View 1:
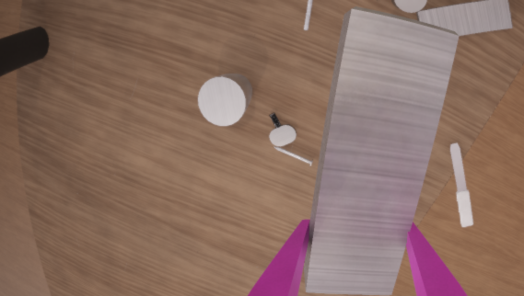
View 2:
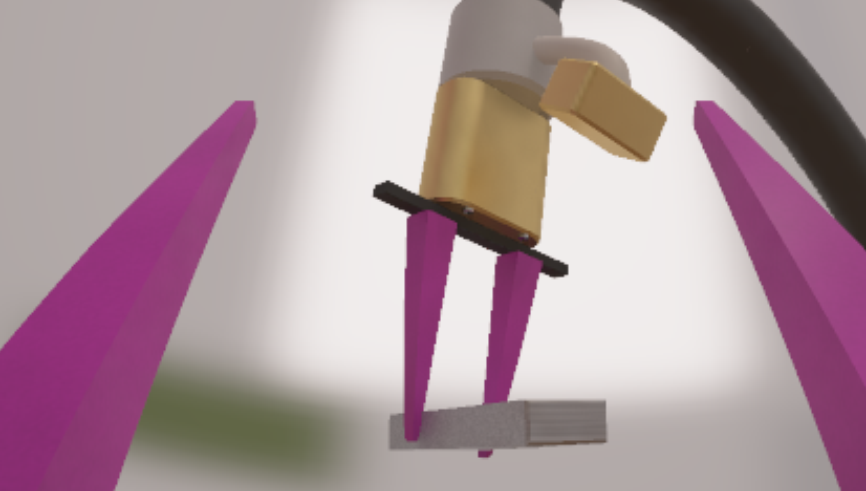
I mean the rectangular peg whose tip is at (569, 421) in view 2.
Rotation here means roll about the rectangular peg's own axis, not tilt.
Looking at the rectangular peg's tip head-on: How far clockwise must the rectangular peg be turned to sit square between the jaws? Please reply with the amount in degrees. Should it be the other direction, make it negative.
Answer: 9.8

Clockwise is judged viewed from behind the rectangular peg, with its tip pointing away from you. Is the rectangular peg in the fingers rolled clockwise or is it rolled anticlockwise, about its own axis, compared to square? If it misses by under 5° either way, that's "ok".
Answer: clockwise

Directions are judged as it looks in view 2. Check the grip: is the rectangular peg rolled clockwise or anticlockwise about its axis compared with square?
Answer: anticlockwise
